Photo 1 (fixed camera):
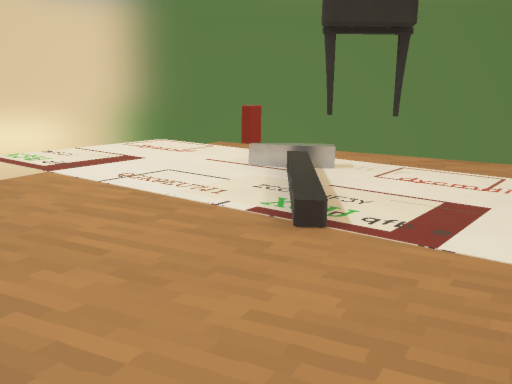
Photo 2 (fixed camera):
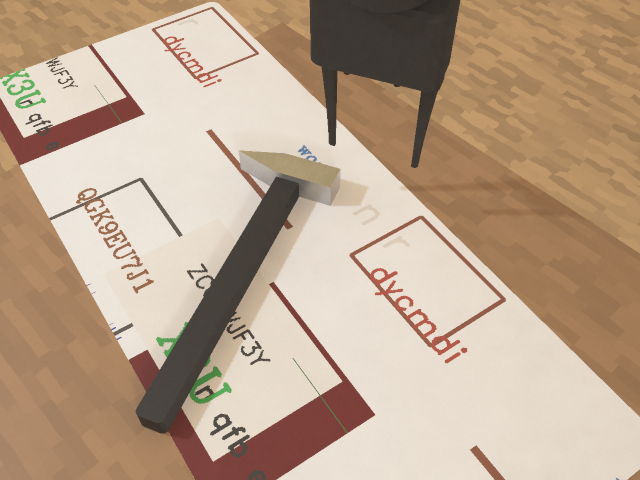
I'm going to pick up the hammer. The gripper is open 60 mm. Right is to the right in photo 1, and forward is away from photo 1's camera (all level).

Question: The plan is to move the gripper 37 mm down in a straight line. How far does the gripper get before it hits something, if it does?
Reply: About 29 mm
